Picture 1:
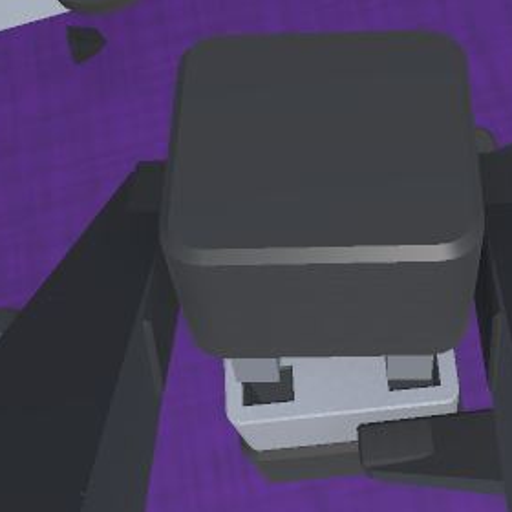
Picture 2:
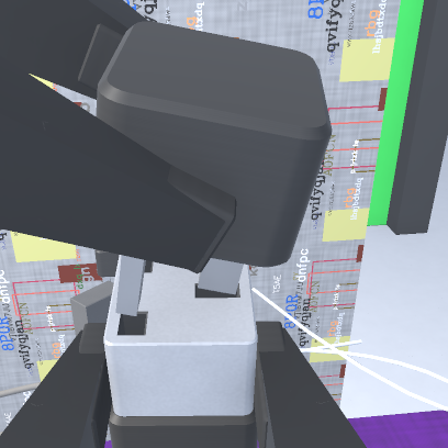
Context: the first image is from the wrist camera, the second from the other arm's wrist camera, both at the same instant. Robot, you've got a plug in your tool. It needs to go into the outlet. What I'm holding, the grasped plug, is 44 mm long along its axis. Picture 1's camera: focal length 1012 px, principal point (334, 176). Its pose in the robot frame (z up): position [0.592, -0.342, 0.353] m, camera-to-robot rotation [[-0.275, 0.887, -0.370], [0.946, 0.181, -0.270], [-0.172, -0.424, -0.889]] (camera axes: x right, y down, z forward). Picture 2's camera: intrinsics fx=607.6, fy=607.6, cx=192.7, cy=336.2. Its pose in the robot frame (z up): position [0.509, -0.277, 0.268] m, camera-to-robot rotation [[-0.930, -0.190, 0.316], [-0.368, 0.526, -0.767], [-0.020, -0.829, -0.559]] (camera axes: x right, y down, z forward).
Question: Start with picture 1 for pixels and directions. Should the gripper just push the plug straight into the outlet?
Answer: No. Tilt the plug's rear end 5° left and 10° toward the camera, pivoting on its tip. Twist it 4° counterclockwise, as seen from its rear end. Then push it straight in.
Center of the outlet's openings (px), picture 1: (334, 317)
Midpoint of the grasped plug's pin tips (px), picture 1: (333, 312)
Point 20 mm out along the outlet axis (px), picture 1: (322, 272)
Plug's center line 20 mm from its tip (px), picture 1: (328, 241)
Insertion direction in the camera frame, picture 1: [0.08, 0.44, 0.89]
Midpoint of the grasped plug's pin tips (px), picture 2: (181, 280)
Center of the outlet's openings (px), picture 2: (181, 290)
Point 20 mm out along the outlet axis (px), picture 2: (178, 204)
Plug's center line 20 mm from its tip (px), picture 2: (197, 197)
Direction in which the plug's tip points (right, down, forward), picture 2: [-0.16, 0.72, 0.67]
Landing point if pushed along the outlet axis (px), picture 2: (181, 290)
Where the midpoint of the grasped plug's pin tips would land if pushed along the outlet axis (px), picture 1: (334, 317)
